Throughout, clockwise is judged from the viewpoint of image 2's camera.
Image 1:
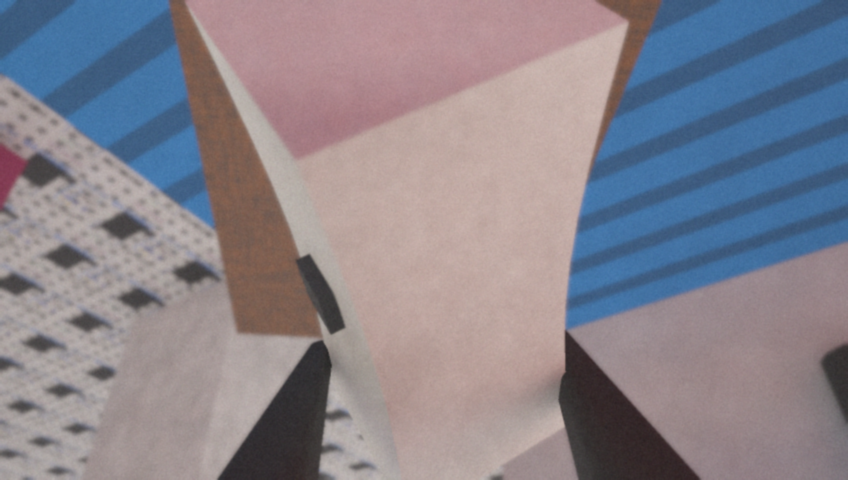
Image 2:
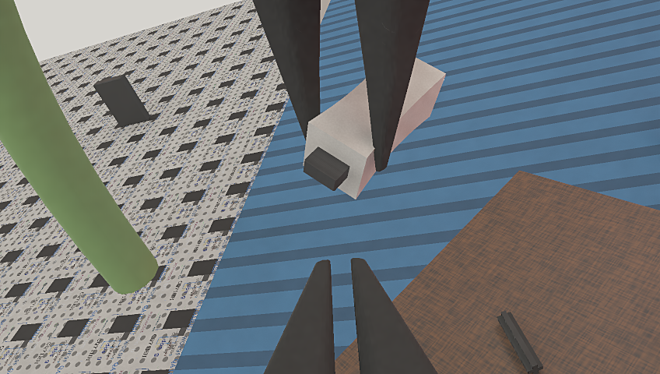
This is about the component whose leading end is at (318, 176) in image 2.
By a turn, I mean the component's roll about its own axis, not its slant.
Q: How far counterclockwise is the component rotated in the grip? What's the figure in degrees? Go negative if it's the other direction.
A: -27
